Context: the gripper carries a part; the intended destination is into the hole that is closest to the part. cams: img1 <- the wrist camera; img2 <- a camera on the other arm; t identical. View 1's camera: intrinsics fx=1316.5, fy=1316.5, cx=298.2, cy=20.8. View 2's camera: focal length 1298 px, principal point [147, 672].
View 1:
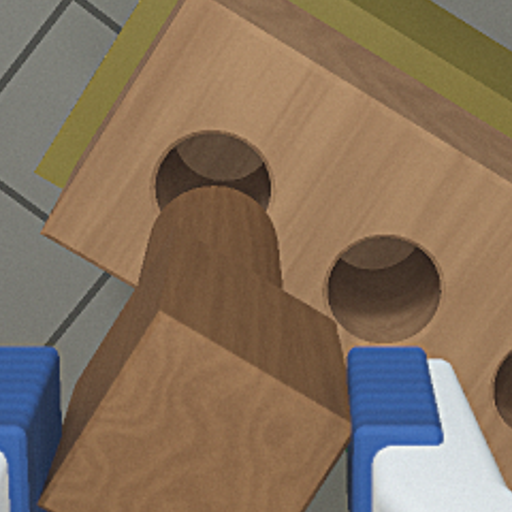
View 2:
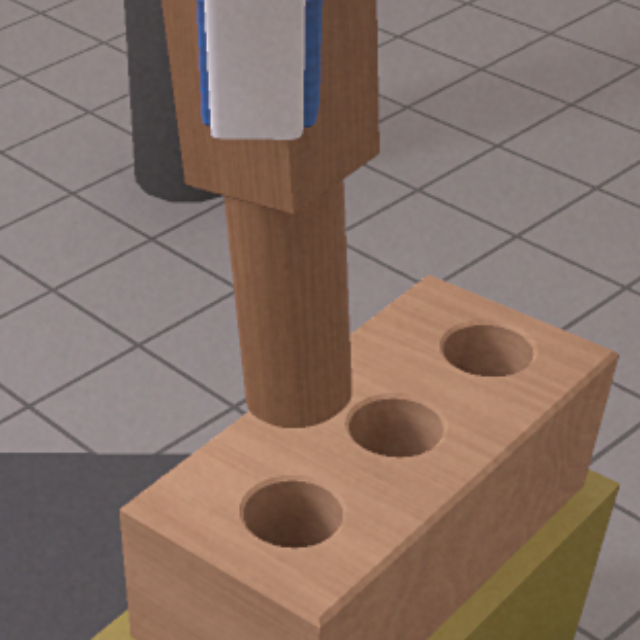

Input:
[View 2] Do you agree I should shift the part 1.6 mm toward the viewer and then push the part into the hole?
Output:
Not yet. Tilt the part's back end 6° to the right and 3° toward the viewer, pivoting on its tip. Then make that move, and slide it straight in.
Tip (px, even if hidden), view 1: [213, 247]
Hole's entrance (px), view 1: [212, 190]
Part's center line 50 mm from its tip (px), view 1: [203, 389]
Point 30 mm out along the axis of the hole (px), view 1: [198, 268]
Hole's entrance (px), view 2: [293, 510]
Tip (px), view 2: [299, 401]
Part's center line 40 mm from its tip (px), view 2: [281, 167]
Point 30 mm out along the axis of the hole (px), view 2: [299, 371]
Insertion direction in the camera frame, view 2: [0.05, 0.65, 0.76]
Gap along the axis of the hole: 22.9 mm
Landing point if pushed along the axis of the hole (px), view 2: [294, 504]
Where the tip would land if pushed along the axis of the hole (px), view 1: [223, 190]

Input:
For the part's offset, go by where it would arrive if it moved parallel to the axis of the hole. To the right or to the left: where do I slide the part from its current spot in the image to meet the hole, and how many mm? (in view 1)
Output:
To the left, 1.5 mm

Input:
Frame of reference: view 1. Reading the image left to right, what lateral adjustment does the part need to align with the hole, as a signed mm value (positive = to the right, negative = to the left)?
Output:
-1.5 mm
